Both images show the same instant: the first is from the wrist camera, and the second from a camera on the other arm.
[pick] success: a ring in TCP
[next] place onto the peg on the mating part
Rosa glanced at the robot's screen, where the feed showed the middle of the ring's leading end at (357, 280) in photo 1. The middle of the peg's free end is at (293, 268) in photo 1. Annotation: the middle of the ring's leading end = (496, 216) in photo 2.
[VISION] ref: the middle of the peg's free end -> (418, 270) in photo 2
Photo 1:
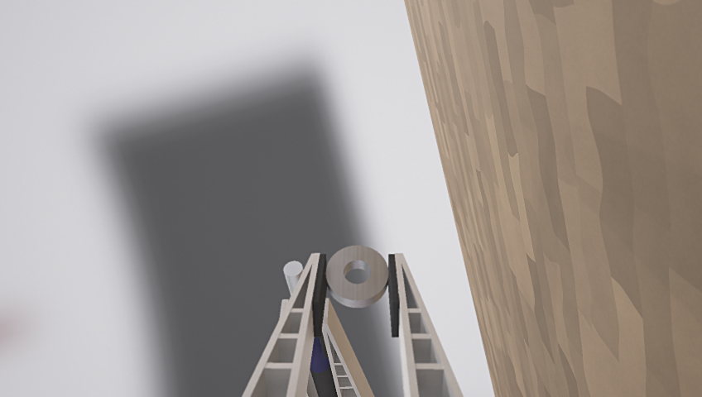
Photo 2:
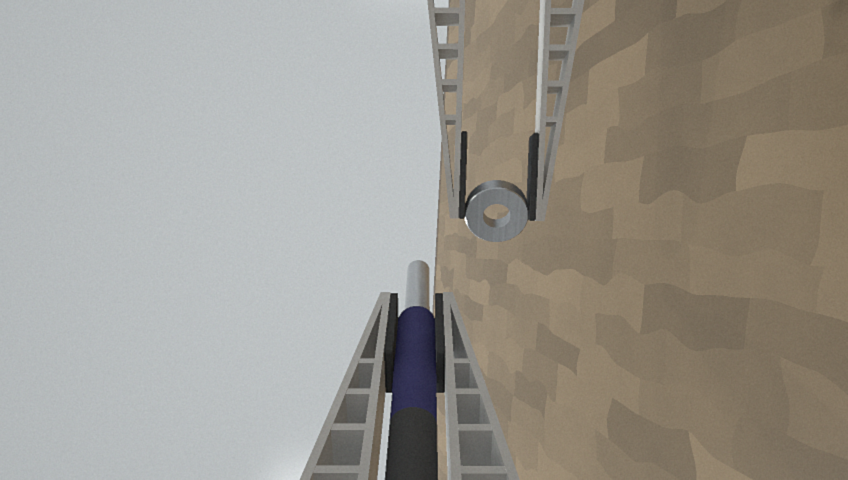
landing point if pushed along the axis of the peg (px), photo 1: (360, 298)
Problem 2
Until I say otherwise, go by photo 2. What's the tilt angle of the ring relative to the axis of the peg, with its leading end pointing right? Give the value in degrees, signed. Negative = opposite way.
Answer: -4.8
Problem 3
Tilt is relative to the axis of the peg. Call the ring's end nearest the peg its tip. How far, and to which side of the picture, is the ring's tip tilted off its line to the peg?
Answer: 4.8° to the left
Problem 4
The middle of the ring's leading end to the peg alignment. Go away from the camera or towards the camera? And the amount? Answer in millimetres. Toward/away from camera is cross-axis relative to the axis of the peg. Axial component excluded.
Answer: away, 10.7 mm
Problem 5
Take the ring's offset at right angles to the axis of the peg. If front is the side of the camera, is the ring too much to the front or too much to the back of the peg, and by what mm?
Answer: Too much to the front, 10.7 mm.
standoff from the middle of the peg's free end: 9.9 mm
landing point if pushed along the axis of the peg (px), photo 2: (500, 229)
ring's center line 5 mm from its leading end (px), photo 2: (496, 208)
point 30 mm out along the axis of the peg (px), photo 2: (419, 230)
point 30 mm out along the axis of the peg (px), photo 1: (276, 209)
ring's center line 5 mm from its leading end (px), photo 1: (357, 272)
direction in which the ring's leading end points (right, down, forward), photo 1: [0.03, 0.62, 0.79]
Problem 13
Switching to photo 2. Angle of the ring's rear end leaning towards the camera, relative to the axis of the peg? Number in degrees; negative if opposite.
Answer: 7.4
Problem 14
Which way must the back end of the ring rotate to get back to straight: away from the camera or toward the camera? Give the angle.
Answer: Away from the camera, 7.4°
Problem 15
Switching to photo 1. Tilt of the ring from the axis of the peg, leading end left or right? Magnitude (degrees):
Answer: left, 2.0°
